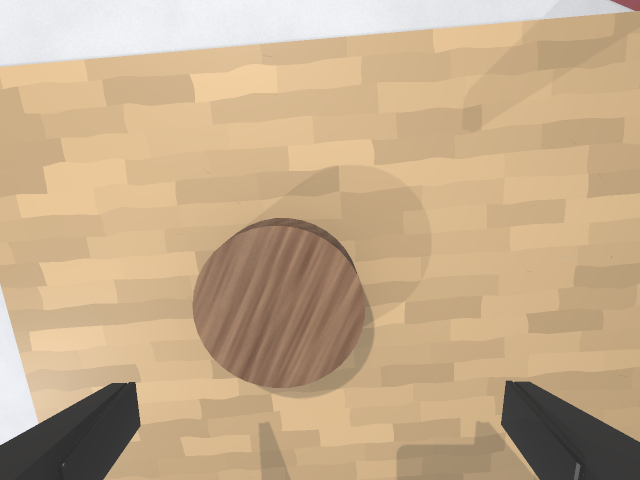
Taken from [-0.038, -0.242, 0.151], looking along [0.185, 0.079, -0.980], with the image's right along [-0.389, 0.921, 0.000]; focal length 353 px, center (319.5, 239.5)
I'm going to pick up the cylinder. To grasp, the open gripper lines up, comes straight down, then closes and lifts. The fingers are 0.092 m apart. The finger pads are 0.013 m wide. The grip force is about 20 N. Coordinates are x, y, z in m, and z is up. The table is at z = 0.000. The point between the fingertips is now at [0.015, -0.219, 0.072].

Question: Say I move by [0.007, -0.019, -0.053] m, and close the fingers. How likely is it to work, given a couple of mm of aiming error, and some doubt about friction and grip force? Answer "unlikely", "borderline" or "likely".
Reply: borderline

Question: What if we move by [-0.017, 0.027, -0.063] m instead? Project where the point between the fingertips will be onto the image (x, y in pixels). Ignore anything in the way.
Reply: [393, 296]

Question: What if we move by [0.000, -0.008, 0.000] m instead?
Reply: [291, 391]
